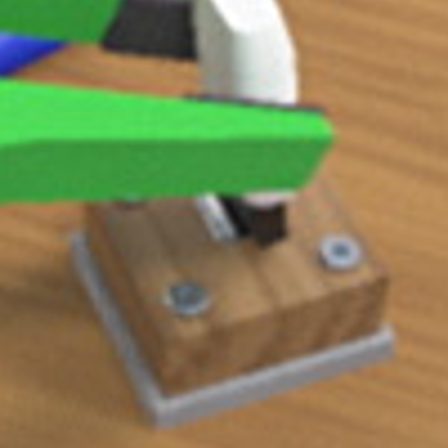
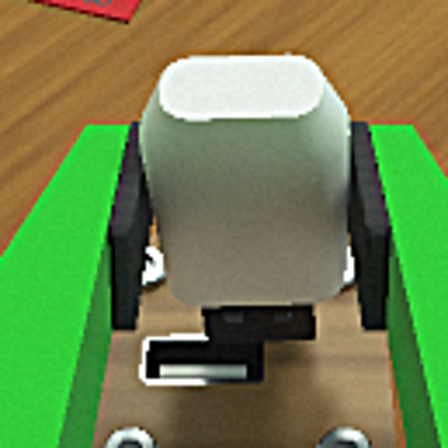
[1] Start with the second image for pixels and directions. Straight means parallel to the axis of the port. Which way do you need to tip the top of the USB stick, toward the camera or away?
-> away
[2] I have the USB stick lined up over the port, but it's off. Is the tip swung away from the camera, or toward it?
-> Away from the camera.
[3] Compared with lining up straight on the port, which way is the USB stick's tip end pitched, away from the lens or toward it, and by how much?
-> Away from the lens, 5°
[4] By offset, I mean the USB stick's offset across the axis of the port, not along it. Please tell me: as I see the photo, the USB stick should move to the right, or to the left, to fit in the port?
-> To the left
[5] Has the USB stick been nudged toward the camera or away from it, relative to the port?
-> Away from it
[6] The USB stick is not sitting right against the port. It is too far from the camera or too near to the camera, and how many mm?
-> Too far from the camera, by 2.5 mm.
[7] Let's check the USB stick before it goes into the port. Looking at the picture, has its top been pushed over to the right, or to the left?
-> Left
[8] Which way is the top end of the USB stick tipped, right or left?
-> It's tipped left.
